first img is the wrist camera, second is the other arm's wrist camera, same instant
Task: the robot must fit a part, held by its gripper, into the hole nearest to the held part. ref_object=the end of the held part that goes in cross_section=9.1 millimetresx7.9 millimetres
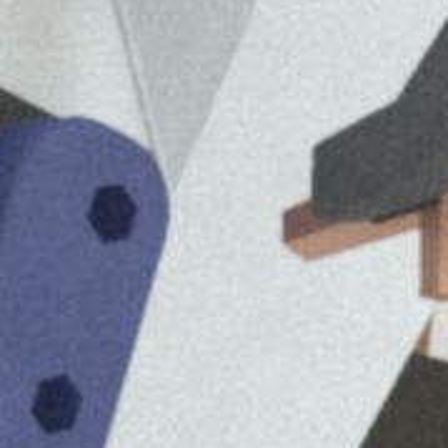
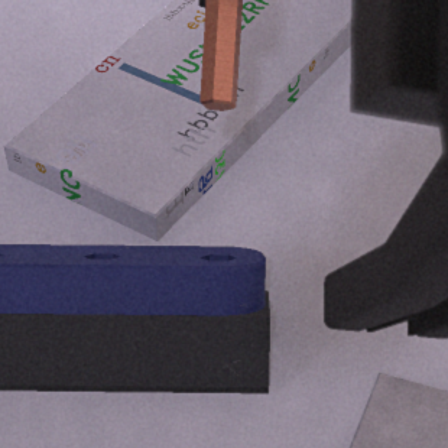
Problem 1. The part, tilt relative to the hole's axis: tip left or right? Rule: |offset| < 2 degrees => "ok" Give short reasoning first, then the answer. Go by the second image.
Tip at [217, 106]
20 mm back along its center line: [223, 21]
If it were straight, that would be at [218, 16]
The difference has a component of 5.1 px right
At about 4.21 px/mm, that's 5.1 / 4.21 = 1.2 mm
Its back end leans asin(1.2 / 20) = 3° that way, so its tip points left
=> left

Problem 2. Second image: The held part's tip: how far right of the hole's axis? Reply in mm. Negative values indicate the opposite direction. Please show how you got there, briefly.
Tip at [217, 106], hole at [218, 257]
Gap along the axis ≈ 37.2 mm
Pushed straight in, it lands at [217, 261]
Its miss has a component of 1.1 px left
Scale that way ≈ 3.89 px/mm
Offset = 1.1 / 3.89 = 0.3 mm
=> -0.3

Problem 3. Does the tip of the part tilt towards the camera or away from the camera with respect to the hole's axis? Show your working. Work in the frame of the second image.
If it were straight, the part would be seen about 87° from end-on
It's seen about 105° from end-on
Its back end leans 105 - 87 = 18° away from the camera, so its tip points towards the camera
=> towards

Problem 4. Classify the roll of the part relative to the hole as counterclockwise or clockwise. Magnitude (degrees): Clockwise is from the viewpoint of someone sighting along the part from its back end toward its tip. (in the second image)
counterclockwise, 15 degrees

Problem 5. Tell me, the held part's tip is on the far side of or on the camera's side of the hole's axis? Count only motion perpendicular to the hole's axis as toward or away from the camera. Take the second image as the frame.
camera's side

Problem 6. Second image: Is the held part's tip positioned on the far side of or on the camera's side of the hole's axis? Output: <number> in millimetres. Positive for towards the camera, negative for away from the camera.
5.8
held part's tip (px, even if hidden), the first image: [306, 230]
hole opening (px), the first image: [112, 213]
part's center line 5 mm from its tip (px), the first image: [323, 224]
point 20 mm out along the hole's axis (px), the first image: [195, 213]
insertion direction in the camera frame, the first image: [-0.63, -0.13, 0.77]
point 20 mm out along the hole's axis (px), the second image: [218, 177]
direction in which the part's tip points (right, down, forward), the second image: [-0.06, 0.99, 0.09]
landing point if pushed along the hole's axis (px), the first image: [140, 228]

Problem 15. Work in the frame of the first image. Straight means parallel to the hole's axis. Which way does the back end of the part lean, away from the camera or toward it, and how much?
Toward the camera, 16 degrees.

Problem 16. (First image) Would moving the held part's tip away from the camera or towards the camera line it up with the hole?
towards
